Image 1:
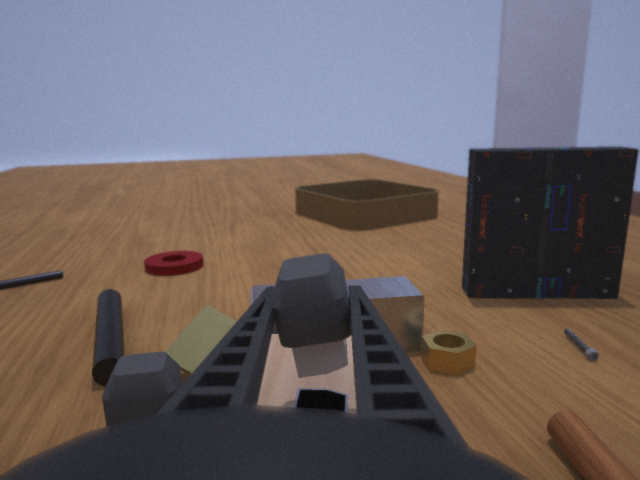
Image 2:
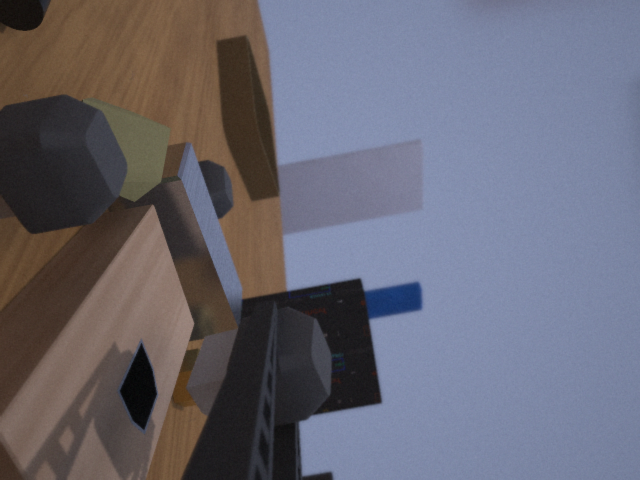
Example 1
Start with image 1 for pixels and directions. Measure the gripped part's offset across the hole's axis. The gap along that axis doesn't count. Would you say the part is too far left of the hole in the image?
No
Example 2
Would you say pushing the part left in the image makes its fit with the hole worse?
No
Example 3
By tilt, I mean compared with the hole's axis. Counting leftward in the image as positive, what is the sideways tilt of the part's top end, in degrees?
9°
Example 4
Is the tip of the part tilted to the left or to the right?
The tip is tilted to the right.
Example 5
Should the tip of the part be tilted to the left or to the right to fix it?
The tip should be tilted to the left.
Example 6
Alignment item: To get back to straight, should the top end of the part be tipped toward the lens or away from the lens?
The top end should be tipped 6° away from the lens.
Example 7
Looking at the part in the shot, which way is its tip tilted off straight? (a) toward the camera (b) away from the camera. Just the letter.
b
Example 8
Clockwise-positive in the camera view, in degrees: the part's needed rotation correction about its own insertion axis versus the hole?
4°
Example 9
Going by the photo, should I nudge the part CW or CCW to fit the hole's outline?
Nudge it 4° CW.
